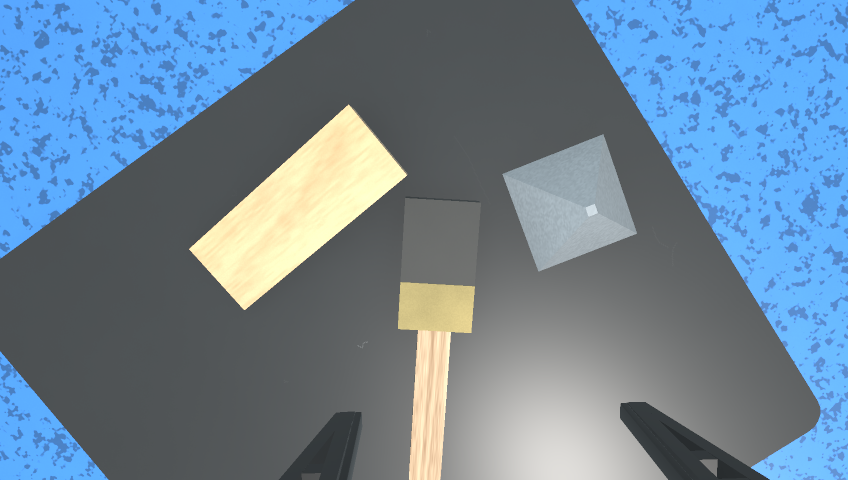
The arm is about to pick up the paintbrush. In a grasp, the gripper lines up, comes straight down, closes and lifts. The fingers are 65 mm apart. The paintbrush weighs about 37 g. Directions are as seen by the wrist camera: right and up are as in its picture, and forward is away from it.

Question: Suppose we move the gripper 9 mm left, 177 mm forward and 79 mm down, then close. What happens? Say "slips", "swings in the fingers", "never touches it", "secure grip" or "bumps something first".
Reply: secure grip

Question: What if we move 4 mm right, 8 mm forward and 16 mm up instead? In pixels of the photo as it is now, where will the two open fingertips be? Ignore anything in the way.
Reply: (381, 347) and (624, 340)

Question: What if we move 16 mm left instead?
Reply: (299, 419) and (557, 410)

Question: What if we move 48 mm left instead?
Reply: (171, 419) and (429, 410)

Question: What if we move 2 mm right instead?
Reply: (369, 419) and (627, 410)

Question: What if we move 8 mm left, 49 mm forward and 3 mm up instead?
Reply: (354, 363) and (544, 357)
